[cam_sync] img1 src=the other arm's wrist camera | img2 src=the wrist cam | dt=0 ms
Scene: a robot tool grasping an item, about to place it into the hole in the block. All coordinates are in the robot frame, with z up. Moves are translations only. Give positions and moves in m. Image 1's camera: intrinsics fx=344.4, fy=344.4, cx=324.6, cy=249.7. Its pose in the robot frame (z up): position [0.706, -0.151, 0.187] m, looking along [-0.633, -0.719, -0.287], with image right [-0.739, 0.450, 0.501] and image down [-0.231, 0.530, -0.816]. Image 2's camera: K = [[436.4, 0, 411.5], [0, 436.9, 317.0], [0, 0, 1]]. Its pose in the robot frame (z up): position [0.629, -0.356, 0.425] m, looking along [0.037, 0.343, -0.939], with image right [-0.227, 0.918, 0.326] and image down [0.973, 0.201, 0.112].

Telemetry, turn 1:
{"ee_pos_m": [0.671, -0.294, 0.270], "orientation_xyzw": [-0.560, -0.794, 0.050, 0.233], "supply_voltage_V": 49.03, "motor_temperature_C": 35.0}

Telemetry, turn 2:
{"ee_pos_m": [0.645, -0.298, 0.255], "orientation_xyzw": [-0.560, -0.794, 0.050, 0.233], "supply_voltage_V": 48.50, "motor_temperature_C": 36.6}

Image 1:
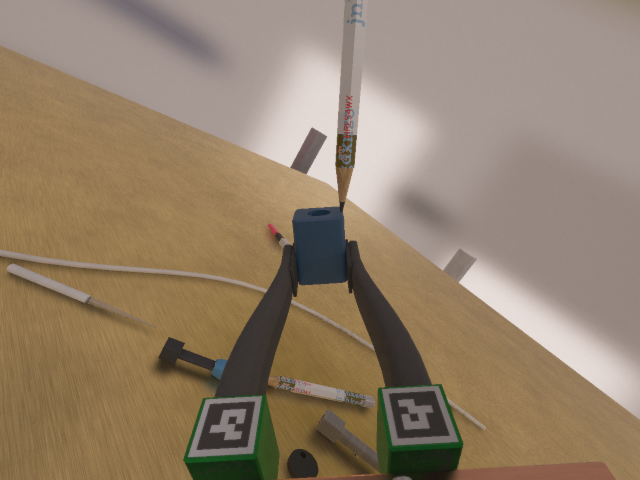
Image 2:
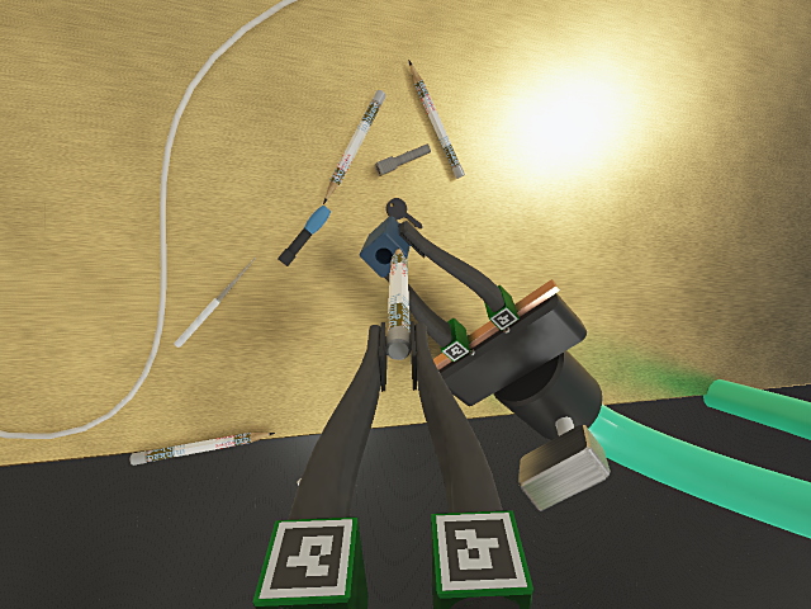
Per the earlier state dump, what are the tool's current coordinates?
[0.645, -0.298, 0.255]
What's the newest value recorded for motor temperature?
36.6 C
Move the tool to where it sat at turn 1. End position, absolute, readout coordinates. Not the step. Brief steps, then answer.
Now at [0.645, -0.298, 0.255]
Move by [0.026, 0.004, 0.015]
x: 0.645 + 0.026 = 0.671
y: -0.298 + 0.004 = -0.294
z: 0.255 + 0.015 = 0.270
Answer: [0.671, -0.294, 0.270]
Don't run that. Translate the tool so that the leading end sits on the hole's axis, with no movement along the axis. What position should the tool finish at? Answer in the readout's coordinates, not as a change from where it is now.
[0.652, -0.305, 0.249]
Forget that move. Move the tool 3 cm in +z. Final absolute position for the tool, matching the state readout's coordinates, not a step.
[0.645, -0.298, 0.285]
